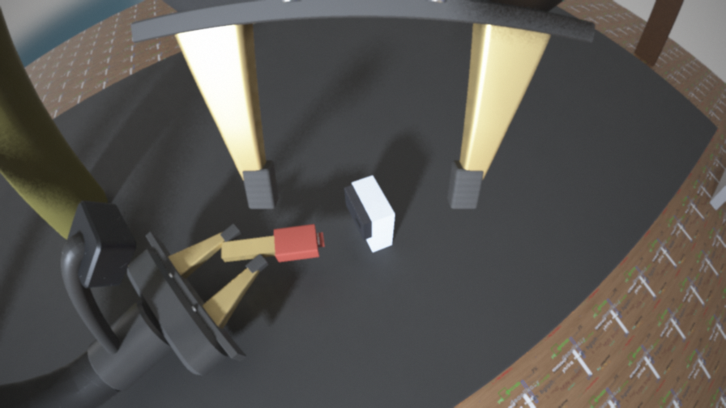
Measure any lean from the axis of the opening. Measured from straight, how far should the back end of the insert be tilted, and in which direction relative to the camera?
6°, toward the camera
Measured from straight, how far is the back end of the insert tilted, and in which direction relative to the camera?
6°, away from the camera
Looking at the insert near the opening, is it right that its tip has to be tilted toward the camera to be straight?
No
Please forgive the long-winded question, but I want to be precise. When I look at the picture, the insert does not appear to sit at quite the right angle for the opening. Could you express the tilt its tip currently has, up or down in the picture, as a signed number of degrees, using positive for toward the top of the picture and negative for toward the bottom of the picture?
-12°
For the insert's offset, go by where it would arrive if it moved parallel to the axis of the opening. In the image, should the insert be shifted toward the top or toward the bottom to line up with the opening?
Toward the top
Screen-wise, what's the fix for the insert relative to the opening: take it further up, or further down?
Take it further up on the screen.
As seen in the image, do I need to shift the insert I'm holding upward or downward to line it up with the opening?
upward
